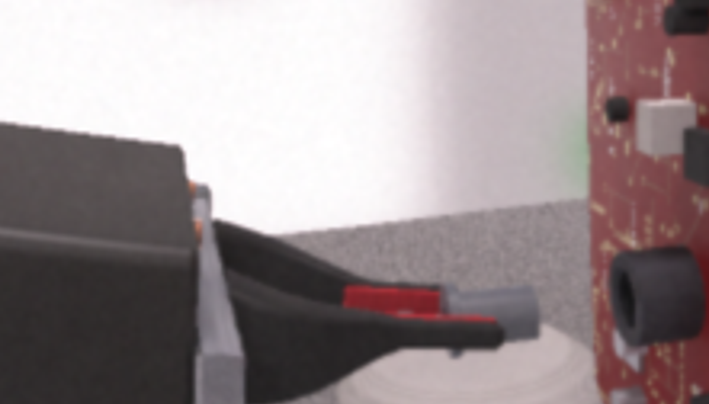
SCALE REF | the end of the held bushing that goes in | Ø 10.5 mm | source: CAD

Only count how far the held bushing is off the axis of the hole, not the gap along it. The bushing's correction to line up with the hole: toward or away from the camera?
Toward
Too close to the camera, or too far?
Too far.
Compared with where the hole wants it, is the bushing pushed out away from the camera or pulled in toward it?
Pushed out
